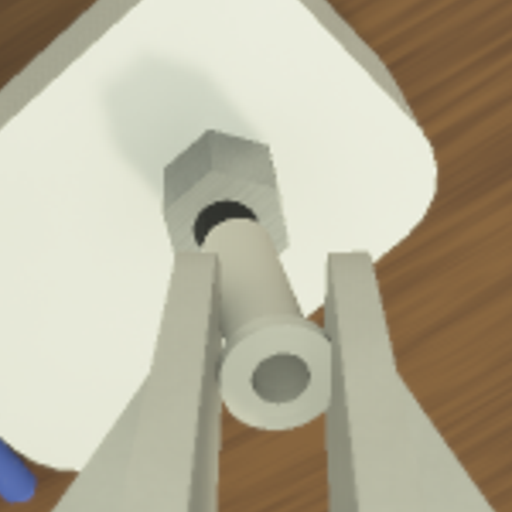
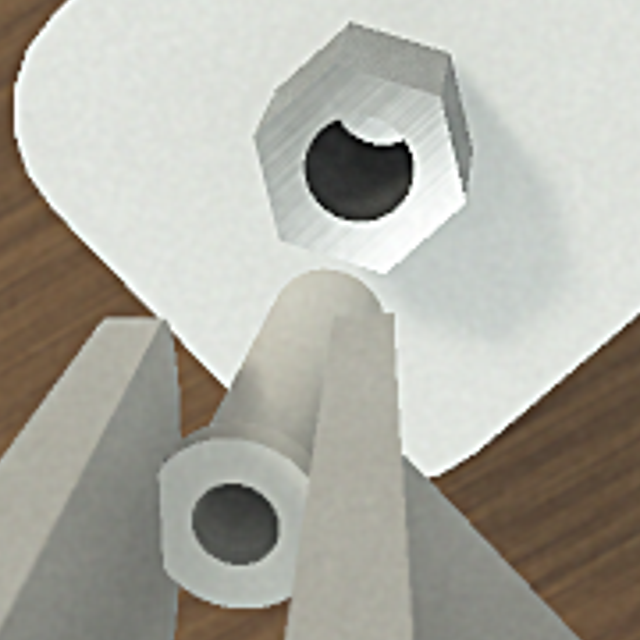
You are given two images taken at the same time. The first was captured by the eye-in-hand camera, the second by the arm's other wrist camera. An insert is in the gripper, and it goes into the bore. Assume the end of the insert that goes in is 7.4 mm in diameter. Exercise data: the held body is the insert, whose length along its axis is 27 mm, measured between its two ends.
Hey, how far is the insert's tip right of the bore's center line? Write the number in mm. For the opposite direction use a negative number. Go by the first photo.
+1
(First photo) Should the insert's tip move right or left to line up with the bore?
Left
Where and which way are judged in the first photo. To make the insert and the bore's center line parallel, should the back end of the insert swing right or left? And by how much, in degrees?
5° left
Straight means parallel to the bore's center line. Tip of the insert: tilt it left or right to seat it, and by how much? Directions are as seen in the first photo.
Right by 5°
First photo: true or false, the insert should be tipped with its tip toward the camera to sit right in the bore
true
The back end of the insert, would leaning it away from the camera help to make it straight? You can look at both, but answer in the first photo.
Yes
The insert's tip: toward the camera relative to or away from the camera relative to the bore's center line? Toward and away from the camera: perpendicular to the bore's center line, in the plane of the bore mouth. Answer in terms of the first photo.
Toward
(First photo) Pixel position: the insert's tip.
[237, 251]
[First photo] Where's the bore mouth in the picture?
[226, 230]
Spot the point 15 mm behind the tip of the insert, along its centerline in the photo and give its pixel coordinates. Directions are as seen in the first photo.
[259, 315]
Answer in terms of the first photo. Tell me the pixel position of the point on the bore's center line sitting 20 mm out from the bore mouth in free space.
[233, 316]
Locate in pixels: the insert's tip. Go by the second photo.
[328, 322]
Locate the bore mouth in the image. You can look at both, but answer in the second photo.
[359, 169]
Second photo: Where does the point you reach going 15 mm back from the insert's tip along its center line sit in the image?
[280, 426]
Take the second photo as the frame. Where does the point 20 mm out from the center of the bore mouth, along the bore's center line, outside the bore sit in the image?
[331, 256]
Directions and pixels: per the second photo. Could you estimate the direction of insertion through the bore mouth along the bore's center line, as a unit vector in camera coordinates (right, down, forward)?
[0.07, -0.18, 0.98]
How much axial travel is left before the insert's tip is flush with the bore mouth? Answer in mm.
16 mm
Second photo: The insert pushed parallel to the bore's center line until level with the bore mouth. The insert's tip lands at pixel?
[351, 245]
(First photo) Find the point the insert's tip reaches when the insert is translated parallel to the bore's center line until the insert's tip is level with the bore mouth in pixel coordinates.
[231, 187]
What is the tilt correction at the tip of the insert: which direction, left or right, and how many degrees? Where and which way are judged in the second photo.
Left, 4°
